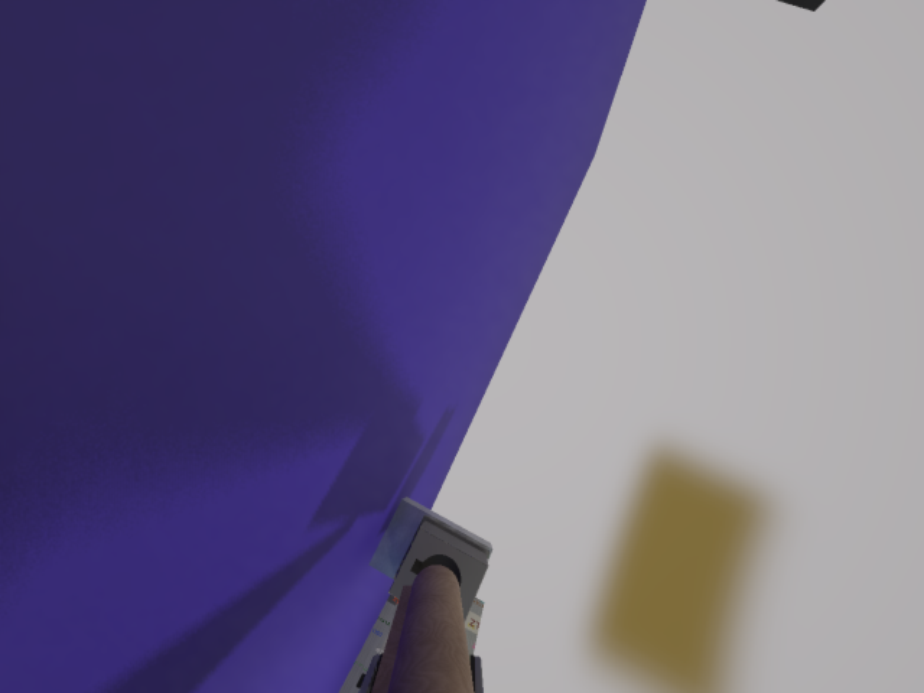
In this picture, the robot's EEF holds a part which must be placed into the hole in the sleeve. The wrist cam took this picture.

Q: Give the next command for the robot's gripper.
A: Swing the part's rear end 3 degrees left, pivoting on its tip. Turn it 26 degrees clockwise, as seen from its rear end. Then guide it straight in.
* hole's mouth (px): (438, 579)
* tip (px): (435, 592)
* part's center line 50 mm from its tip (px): (433, 641)
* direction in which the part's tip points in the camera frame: [-0.06, 0.29, 0.95]
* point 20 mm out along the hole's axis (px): (436, 591)
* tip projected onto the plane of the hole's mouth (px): (438, 579)
